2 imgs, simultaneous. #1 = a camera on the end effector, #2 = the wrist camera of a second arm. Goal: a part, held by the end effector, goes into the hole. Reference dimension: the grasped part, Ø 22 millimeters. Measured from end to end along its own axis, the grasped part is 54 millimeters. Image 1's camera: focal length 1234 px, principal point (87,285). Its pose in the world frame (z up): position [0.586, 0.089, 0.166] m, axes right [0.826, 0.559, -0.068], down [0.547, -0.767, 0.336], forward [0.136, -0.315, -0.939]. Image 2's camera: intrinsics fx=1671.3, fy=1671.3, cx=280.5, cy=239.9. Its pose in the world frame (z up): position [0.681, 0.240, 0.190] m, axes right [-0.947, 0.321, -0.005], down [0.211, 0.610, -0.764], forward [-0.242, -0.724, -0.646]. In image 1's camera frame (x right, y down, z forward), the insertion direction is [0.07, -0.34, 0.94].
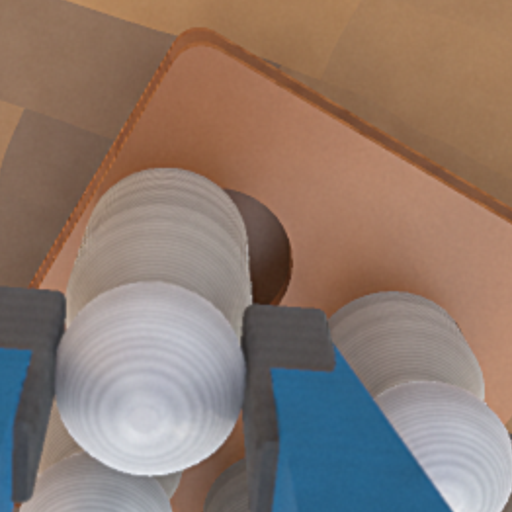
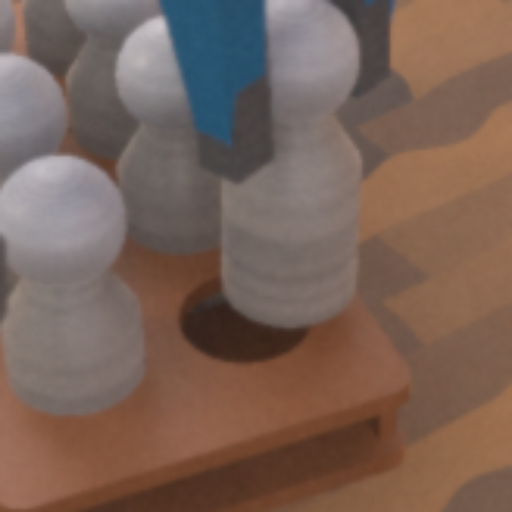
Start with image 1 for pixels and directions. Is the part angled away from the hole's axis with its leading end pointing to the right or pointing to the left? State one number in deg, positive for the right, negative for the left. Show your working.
Leading end at (165,245)
50 mm back along its center line: (146,403)
If it were straight, that would be at (161,402)
The difference has a component of 15.1 px to the left
At about 10.27 px/mm, that's 15.1 / 10.27 = 1.5 mm
Its tail end leans asin(1.5 / 50) = 2° that way, so its leading end points to the right
Final answer: 2
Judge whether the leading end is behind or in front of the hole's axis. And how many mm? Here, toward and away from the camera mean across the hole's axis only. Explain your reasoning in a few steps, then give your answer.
Image 1: leading end at (165,245), hole at (212,264)
Image 2: leading end at (289,284), hole at (245,316)
Let g be the gap along the axis, d the offset away from image 1's camera, and s the offset to the right in image 1
s ≈ -6.3 mm
In image 1 it looks -3.1 mm out along the axis: 0.32 g + 0.95 d + 0.05 s = -3.1
In image 2 it looks 5.0 mm out along the axis: 0.73 g + 0.4 d - 0.55 s = 5.0
Solving: g = 4.5 mm, d = -4.5 mm
Final answer: In front, 4.5 mm
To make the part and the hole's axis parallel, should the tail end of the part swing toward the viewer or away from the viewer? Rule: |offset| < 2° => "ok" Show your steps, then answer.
If it were straight, the part would be seen about 18° from end-on
It's seen about 18° from end-on
Its tail end leans 18 - 18 = 0°
Final answer: ok
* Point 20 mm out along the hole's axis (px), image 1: (217,316)
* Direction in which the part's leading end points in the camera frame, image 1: [0.10, -0.34, 0.94]
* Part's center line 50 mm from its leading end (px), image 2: (293,23)
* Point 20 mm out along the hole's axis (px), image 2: (243,222)
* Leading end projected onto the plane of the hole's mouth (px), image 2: (289,304)
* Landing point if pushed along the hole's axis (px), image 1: (166,235)
